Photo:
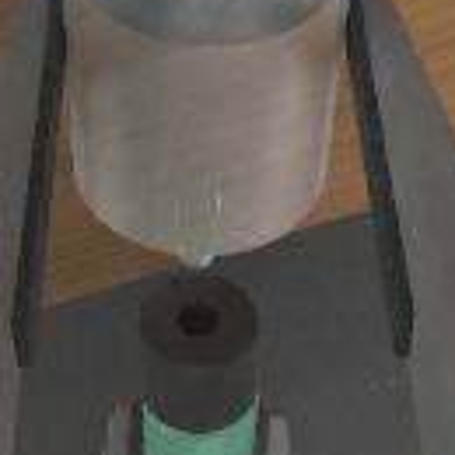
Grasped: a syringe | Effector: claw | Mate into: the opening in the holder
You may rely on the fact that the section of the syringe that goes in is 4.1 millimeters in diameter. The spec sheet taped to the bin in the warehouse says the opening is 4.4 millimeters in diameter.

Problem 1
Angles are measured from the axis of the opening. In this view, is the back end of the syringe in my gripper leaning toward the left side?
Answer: No
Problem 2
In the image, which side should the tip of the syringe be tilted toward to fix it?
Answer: Right
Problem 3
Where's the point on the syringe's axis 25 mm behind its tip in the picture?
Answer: (204, 52)
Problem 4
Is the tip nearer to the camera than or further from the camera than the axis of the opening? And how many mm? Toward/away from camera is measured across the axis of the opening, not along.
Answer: Nearer, 4 mm
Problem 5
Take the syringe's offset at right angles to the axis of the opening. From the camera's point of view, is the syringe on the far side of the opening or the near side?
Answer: The near side
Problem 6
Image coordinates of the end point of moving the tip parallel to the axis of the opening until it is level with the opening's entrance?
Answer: (198, 353)
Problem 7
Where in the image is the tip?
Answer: (196, 254)
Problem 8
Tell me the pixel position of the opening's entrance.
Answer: (197, 319)
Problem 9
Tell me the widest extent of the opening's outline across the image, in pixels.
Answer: 42 px
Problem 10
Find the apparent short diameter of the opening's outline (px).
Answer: 33 px
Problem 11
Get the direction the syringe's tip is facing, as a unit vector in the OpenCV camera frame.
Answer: [-0.04, 0.75, 0.66]
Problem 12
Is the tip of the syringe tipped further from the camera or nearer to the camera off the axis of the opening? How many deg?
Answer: Further, 2°
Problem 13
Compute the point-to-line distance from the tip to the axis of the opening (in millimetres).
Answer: 4 mm
